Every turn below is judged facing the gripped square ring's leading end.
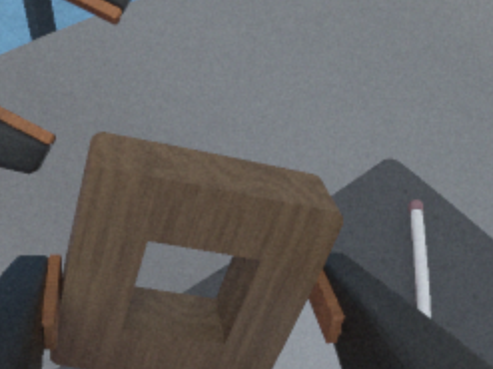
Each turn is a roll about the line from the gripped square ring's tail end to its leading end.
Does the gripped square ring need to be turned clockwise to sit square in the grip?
Yes
